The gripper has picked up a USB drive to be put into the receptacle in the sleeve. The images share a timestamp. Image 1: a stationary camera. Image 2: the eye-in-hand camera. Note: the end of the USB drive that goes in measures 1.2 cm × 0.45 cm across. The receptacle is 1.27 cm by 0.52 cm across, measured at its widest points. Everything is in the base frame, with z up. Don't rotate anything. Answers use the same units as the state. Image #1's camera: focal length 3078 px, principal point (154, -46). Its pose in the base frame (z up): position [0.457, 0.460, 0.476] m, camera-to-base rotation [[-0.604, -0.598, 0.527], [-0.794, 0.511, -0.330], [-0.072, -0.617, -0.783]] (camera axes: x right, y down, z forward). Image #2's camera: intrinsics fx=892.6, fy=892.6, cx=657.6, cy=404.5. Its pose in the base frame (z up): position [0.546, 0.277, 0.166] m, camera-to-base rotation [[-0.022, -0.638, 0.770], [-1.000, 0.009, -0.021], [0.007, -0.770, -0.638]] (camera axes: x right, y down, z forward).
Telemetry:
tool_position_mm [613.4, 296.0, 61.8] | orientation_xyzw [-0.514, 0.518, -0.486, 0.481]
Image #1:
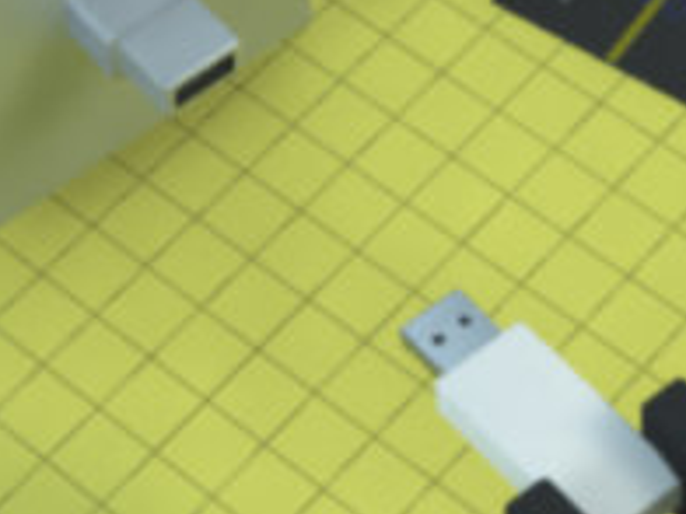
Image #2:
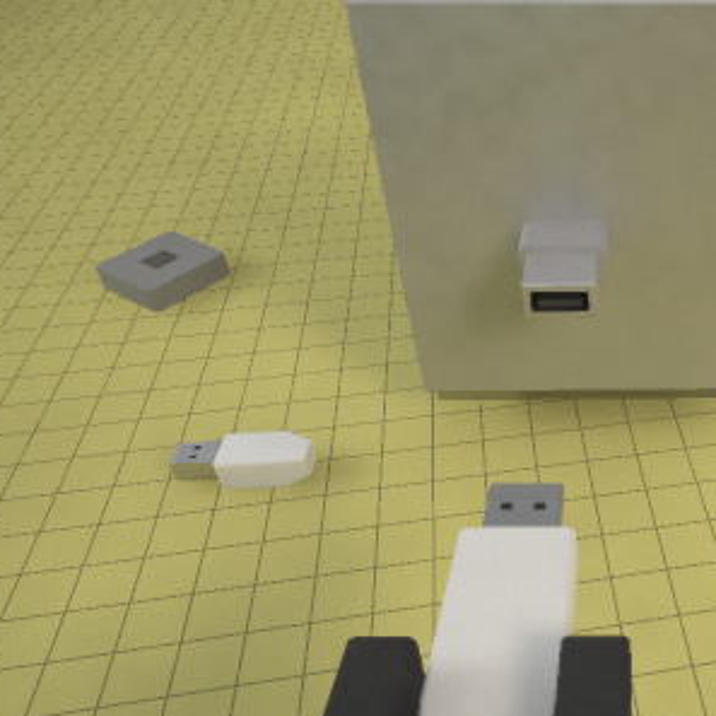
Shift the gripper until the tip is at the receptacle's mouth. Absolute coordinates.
[672.7, 294.6, 60.9]

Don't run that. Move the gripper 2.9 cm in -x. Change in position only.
[-29.0, 0.0, 0.0]
